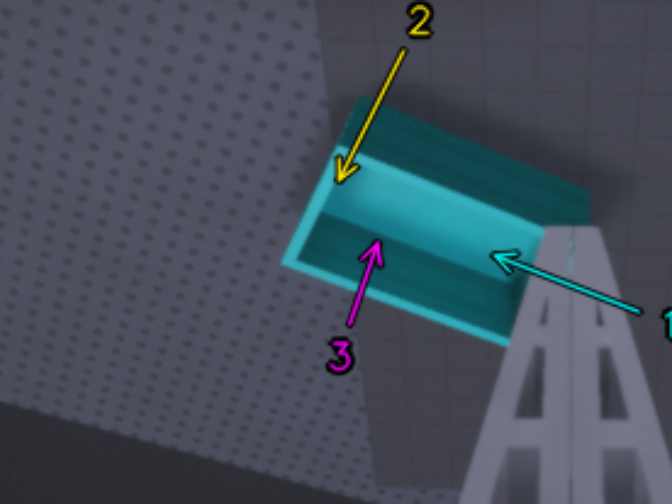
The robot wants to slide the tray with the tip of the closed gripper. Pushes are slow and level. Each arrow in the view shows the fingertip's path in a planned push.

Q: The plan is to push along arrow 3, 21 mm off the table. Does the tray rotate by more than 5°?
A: Yes
